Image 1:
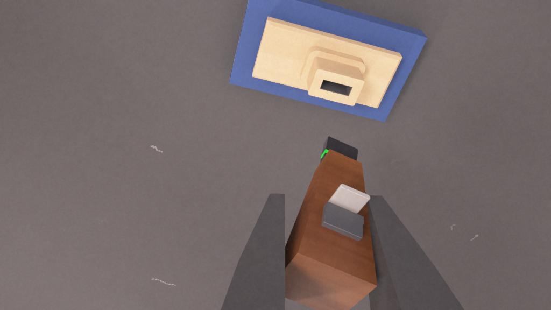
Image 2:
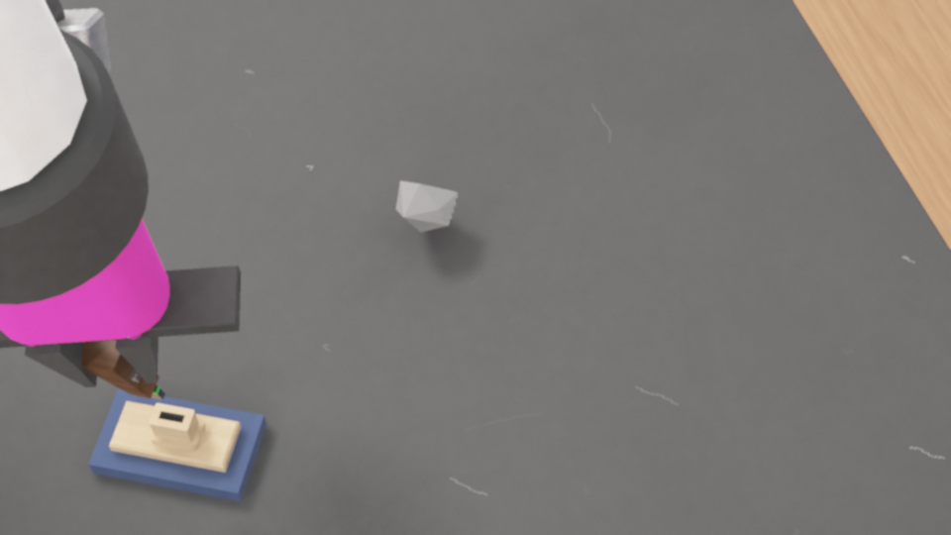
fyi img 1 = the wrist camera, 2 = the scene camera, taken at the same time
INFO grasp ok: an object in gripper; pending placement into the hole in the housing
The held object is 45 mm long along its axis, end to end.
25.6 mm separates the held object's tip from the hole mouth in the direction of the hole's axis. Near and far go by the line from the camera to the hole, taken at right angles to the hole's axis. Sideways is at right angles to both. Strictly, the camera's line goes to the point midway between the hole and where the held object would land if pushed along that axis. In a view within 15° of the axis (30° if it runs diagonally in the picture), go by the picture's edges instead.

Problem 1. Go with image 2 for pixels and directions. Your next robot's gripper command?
Tilt the object's rear end 13° right, pivoting on its leading end. Roll it 6° counterclockwise, as seen from its rear end. Move the object 3 mm right and 4 mm away from the camera. Then slide it straight in.

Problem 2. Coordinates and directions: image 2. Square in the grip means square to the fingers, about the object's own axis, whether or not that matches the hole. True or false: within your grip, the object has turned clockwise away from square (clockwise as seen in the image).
True

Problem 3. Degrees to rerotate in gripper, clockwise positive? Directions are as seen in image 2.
-21°

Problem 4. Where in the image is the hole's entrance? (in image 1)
(336, 88)

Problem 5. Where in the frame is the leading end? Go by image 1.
(341, 145)

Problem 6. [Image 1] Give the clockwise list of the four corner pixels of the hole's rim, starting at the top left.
(323, 80), (352, 87), (348, 95), (320, 88)

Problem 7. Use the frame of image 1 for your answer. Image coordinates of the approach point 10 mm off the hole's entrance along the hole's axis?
(340, 103)

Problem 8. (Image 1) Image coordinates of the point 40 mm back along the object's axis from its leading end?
(322, 268)

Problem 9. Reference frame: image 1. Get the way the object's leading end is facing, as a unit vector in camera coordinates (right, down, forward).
[0.22, -0.65, 0.73]

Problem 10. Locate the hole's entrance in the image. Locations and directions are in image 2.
(171, 416)

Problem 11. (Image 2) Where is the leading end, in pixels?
(154, 394)

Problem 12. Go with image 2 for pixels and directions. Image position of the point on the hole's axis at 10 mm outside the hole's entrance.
(166, 404)

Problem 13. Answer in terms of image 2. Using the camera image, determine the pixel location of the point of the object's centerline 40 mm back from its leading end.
(107, 351)

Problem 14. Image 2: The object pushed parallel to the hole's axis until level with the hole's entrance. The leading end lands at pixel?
(167, 427)

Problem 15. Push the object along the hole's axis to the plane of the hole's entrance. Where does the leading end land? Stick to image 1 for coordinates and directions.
(331, 100)
